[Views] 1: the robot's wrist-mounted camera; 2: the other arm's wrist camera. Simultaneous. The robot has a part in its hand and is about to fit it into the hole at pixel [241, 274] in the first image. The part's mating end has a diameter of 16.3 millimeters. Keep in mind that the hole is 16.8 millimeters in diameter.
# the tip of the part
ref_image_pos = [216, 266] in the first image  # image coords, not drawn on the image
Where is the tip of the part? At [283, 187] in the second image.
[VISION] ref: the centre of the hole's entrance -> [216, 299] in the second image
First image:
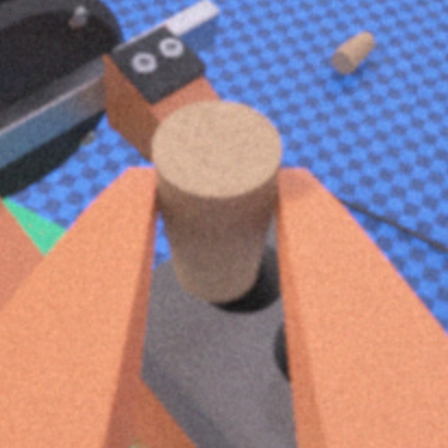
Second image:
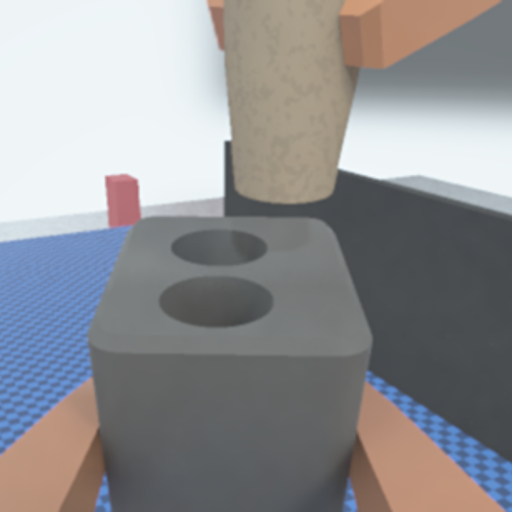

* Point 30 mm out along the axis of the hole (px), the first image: [246, 166]
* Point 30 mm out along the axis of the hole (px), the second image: [217, 67]
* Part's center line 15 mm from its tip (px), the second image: [292, 61]
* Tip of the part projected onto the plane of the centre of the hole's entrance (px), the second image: [277, 290]
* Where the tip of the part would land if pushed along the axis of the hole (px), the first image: [215, 314]

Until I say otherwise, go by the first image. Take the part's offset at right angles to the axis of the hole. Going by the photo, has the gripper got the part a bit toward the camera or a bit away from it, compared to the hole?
A bit toward the camera, 9 mm.

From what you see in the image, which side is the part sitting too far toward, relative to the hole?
The left

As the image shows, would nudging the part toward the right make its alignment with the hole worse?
No

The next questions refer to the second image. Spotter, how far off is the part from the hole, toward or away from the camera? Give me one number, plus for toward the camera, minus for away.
-4 mm

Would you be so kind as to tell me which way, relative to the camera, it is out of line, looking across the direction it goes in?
Away from the camera
